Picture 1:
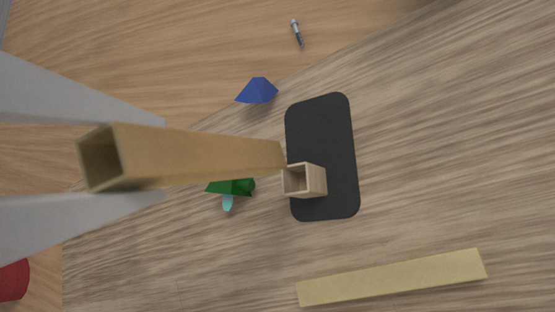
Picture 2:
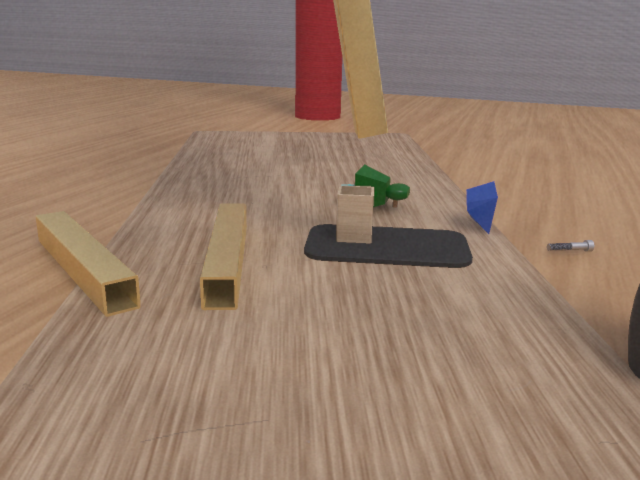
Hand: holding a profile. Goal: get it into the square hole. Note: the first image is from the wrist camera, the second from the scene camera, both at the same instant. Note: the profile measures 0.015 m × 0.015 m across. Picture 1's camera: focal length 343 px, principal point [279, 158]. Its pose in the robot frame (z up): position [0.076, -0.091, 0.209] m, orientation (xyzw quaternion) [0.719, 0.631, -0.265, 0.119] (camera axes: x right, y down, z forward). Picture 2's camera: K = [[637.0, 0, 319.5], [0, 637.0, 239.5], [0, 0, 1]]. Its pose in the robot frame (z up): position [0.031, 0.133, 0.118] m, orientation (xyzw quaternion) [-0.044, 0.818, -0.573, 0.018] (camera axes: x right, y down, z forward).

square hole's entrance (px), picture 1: [294, 178]
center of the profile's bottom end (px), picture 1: [271, 158]
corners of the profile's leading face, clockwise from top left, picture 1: [254, 150], [279, 140], [288, 167], [263, 176]
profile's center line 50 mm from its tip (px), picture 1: [218, 158]
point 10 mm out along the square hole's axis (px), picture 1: [286, 176]
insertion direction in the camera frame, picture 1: [0.53, 0.16, 0.83]
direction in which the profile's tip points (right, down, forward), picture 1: [0.39, 0.00, 0.92]
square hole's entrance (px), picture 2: [356, 190]
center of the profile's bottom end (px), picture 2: [371, 131]
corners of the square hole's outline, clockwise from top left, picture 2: [341, 186], [371, 187], [371, 195], [340, 194]
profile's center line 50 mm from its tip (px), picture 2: [355, 29]
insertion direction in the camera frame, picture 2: [-0.02, 0.94, 0.34]
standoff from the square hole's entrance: 32.2 mm
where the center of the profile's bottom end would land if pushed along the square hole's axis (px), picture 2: [368, 193]
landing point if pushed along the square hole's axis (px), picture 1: [300, 167]
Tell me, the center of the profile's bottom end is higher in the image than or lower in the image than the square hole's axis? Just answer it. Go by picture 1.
higher
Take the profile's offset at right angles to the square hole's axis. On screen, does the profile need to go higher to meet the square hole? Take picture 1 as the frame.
No
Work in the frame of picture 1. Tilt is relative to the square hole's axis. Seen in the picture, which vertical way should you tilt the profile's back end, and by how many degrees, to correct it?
Up, 7.1°
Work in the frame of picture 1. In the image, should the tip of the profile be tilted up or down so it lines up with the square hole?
down
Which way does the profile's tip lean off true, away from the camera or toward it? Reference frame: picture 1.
Away
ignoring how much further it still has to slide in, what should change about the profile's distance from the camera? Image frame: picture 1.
make it farther
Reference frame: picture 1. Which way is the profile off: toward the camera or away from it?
Toward the camera, 1.9 mm.
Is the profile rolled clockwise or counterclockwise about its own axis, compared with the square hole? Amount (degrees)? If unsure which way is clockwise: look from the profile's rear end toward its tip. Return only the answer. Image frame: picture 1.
counterclockwise, 10.2°
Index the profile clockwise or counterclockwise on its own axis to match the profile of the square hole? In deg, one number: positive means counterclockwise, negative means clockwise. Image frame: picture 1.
-10.2
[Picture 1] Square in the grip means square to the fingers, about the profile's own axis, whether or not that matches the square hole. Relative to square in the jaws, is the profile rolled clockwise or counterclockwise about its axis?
counterclockwise
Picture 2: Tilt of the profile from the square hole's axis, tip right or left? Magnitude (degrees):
right, 11.0°
